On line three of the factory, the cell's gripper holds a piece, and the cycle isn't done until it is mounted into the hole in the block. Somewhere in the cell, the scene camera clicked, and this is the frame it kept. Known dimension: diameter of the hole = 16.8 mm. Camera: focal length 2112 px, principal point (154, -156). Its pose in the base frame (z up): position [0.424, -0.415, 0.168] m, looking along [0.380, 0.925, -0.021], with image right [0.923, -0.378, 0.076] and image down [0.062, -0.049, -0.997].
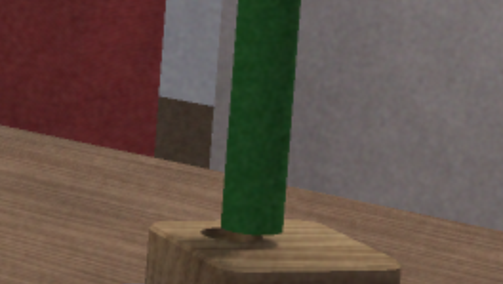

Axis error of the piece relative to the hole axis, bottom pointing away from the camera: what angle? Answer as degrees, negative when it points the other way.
0
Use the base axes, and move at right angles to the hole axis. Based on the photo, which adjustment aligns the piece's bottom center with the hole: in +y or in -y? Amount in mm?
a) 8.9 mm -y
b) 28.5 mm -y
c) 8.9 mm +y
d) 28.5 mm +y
c
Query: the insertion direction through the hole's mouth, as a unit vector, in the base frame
[0.00, 0.00, -1.00]
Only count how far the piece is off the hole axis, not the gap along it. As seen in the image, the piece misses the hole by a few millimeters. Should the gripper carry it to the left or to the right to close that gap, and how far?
To the left, 5.3 mm
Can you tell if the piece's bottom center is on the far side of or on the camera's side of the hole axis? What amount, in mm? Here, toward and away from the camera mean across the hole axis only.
Hard to tell from this view: somewhere between 14.0 mm to the camera's side and 2.0 mm to the camera's side. A closer look or another angle would help.
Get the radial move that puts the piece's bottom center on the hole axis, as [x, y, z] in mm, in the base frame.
[-1.6, 8.9, 0.0]
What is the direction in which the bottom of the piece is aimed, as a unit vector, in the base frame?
[0.00, 0.00, -1.00]
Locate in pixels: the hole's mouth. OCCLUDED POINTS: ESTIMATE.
(231, 234)
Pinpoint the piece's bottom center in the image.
(251, 228)
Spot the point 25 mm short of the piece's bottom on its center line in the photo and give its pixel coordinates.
(259, 134)
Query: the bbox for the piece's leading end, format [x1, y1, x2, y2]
[220, 221, 282, 235]
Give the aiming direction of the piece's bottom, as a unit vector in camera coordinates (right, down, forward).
[-0.08, 1.00, 0.02]
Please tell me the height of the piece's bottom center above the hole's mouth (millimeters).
3.6
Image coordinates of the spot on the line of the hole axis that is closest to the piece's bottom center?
(232, 221)
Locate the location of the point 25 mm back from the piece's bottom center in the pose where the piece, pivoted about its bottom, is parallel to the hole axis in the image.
(259, 134)
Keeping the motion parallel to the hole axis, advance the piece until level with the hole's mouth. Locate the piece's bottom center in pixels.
(250, 241)
